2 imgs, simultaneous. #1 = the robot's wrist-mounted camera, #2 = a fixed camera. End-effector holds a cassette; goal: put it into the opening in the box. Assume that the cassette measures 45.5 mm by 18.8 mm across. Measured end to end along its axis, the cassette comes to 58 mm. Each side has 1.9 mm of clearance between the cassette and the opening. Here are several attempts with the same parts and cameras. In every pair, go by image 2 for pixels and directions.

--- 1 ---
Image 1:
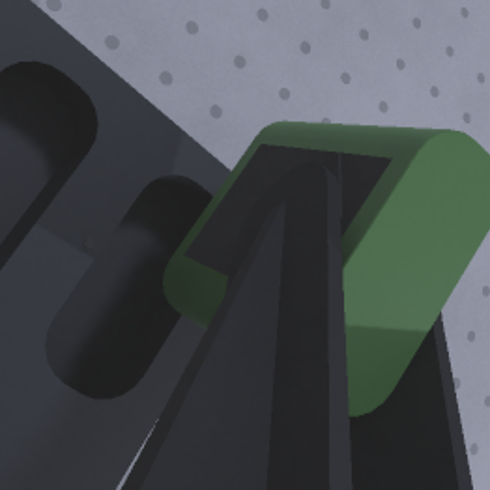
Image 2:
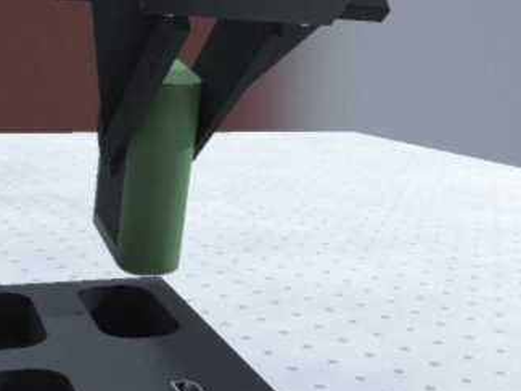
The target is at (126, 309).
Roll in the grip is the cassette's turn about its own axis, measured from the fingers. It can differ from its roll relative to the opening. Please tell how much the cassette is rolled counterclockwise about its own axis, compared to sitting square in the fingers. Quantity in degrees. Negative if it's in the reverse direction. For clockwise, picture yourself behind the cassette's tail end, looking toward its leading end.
0
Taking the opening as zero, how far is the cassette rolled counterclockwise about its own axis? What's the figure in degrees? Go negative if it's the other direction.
2
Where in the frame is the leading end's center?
(134, 242)
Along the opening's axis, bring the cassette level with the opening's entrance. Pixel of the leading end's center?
(131, 288)
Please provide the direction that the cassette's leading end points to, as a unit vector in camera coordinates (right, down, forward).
[-0.15, 0.95, 0.28]

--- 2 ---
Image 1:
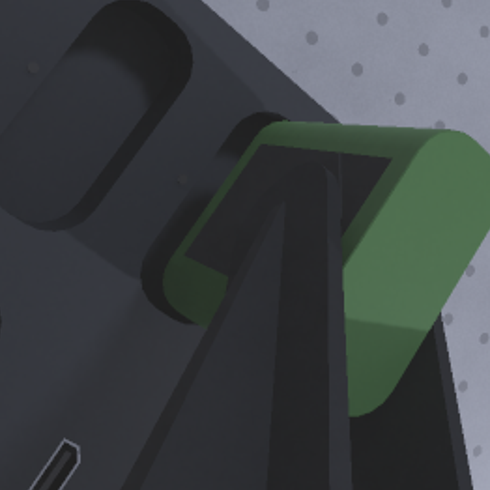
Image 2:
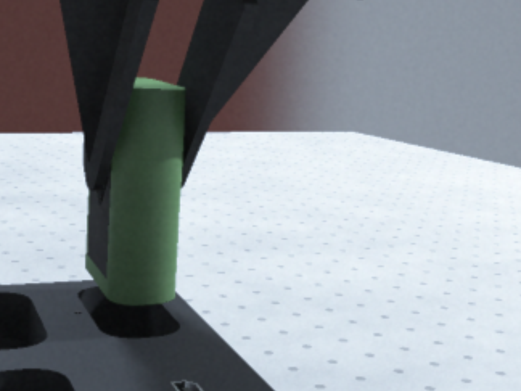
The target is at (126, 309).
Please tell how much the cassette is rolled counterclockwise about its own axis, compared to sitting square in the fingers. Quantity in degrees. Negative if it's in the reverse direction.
0
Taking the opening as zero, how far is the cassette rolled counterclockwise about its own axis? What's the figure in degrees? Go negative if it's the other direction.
0
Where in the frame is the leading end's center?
(128, 281)
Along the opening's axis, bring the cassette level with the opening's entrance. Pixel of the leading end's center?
(126, 309)
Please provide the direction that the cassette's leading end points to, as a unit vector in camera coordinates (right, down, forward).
[-0.07, 0.99, 0.10]

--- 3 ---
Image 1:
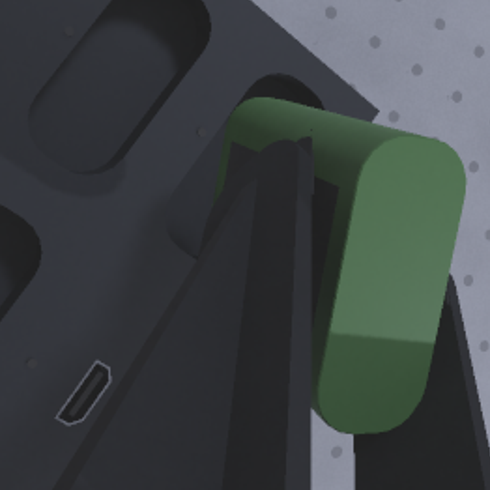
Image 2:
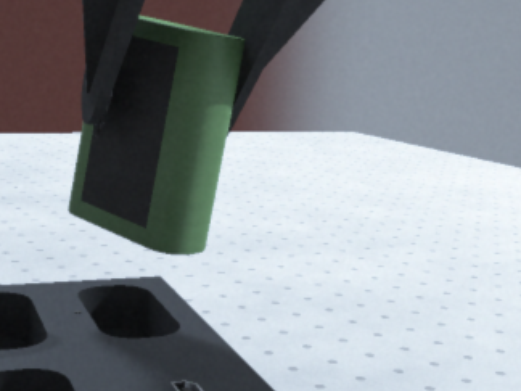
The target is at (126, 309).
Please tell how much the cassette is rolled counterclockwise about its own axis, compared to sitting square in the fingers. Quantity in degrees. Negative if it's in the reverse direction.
29
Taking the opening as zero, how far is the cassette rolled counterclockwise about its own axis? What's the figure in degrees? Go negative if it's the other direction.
29
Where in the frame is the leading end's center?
(134, 229)
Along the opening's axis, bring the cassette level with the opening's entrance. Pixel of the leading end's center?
(130, 319)
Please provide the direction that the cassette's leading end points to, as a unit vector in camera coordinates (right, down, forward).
[-0.20, 0.97, 0.11]

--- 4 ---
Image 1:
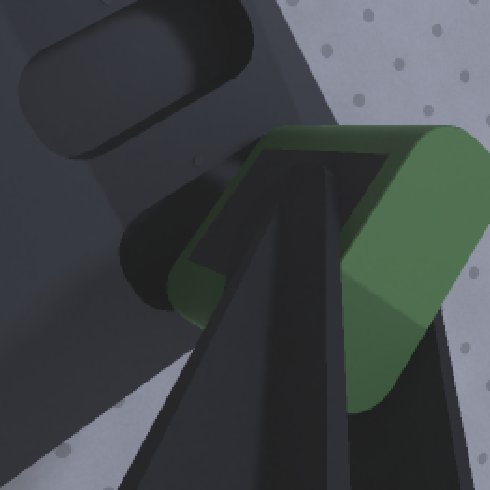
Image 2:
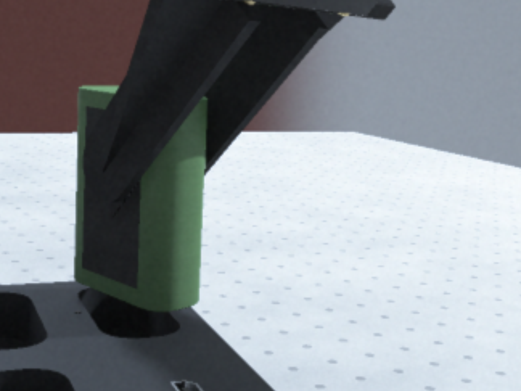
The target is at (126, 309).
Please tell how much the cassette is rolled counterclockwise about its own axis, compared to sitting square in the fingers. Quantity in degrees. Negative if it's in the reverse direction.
0
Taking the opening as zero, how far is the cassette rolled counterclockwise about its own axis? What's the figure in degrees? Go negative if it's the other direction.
23
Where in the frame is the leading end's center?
(134, 289)
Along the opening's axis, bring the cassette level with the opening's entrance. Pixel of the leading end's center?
(133, 307)
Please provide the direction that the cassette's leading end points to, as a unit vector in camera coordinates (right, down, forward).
[-0.05, 0.99, 0.11]
